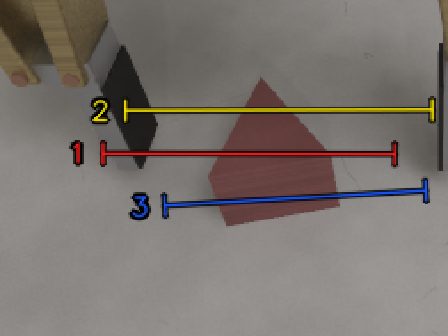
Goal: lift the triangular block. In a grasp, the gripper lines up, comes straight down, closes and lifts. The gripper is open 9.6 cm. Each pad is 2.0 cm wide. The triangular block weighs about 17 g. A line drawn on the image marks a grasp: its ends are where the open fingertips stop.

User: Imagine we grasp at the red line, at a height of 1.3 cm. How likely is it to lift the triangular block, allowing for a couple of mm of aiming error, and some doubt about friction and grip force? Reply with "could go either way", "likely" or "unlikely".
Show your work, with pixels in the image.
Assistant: Open fingertips: (103, 153) and (394, 154)
Way in: clear.
The fingers overlap it by 1.2 cm from their tips.
Width at the pads: 2.9 cm
Once gripped, the pads press on it about 25° from head-on.
Weight: about 17 g
Center of mass: (273, 160), 0.2 cm horizontally from the middle of where it's gripped
The pads can hold that.
Answer: likely
